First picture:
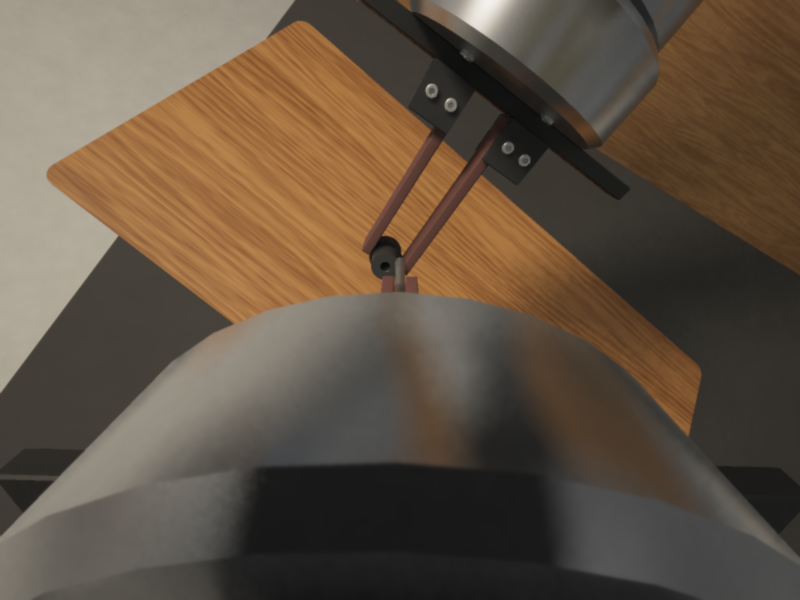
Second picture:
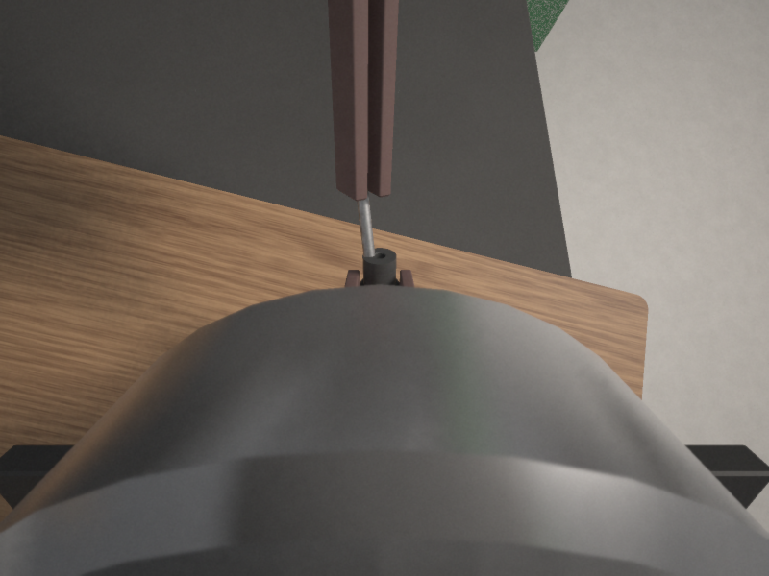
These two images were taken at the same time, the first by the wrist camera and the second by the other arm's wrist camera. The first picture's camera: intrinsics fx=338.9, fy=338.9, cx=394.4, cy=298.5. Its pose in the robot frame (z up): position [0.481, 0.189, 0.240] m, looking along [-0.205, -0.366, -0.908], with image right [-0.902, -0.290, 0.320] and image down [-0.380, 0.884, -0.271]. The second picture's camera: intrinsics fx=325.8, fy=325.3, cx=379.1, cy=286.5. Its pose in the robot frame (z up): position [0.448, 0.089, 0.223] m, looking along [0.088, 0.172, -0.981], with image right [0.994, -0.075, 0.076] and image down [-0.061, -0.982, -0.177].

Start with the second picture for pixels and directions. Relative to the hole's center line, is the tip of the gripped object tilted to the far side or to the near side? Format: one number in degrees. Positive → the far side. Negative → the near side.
-15

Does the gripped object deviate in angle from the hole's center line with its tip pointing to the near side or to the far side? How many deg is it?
15° to the near side

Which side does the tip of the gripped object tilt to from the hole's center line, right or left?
right

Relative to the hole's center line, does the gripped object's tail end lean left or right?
left

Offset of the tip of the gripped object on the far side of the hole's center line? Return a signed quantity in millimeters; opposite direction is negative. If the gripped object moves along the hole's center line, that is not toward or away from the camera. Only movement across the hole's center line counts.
-7

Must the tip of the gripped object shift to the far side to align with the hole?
yes
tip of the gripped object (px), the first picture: x=400, y=261
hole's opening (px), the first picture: x=385, y=266
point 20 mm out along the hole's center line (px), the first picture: x=385, y=284
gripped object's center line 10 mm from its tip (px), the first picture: x=400, y=275
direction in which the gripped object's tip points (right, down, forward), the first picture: [0.03, -0.66, 0.75]
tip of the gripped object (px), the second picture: x=369, y=255
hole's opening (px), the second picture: x=379, y=255
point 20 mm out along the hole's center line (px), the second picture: x=379, y=204
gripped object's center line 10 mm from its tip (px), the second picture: x=366, y=227
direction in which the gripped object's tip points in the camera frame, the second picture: [0.10, 0.94, 0.34]
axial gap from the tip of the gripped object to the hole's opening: 4 mm
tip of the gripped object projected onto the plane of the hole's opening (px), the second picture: x=369, y=265
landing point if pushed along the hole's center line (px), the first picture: x=400, y=258

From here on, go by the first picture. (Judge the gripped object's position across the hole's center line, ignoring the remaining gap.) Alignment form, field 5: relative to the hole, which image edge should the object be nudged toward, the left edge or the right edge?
Left edge

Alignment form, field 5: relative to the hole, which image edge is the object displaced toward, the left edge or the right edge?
Right edge
